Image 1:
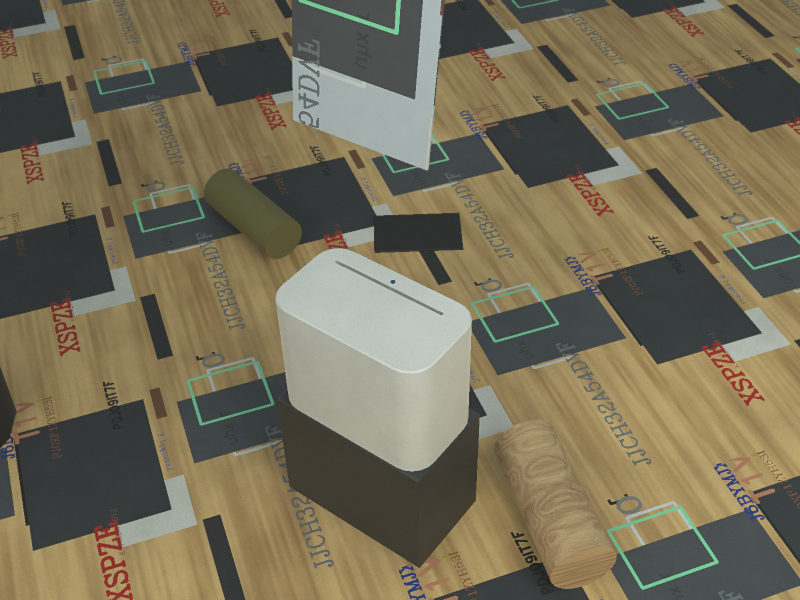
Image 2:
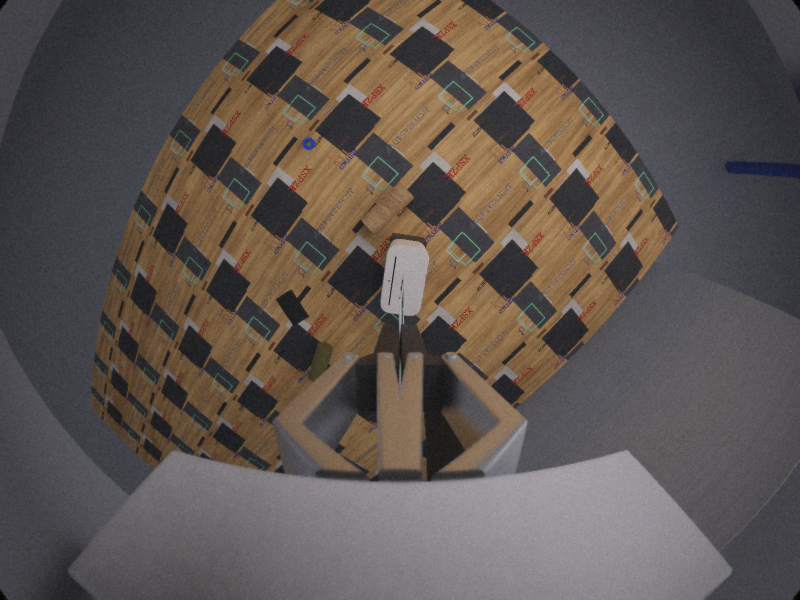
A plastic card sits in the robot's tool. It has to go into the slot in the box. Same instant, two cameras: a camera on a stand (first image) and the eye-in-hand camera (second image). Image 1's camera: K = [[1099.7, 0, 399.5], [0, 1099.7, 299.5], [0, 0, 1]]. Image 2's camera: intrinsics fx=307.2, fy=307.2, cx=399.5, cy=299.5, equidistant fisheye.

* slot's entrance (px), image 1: [387, 287]
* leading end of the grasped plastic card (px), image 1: [359, 144]
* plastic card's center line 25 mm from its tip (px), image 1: [361, 84]
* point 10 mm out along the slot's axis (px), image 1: [386, 268]
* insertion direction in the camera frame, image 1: [0.02, 0.72, 0.69]
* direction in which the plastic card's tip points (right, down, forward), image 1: [-0.06, 0.71, 0.70]
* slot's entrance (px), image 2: [392, 281]
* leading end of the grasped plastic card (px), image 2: [403, 306]
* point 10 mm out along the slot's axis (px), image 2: [391, 283]
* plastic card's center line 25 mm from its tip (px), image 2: [402, 315]
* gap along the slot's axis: 77.7 mm
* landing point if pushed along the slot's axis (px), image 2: [403, 283]
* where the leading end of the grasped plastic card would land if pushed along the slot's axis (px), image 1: [368, 304]
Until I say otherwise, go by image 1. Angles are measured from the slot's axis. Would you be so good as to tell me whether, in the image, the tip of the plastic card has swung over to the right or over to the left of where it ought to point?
It has swung 4° over to the left.
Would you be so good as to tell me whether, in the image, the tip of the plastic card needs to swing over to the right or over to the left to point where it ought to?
It needs to swing 4° over to the right.
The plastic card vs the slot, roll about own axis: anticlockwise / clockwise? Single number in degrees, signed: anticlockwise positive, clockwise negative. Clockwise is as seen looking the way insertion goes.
8
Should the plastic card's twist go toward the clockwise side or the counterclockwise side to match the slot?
clockwise
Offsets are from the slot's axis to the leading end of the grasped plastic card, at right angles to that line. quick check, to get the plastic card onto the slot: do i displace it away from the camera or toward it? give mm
away from the camera, 9.5 mm
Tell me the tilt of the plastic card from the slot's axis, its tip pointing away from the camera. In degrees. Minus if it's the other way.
1
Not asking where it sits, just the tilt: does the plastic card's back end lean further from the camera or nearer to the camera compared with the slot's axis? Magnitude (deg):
nearer, 1 degree
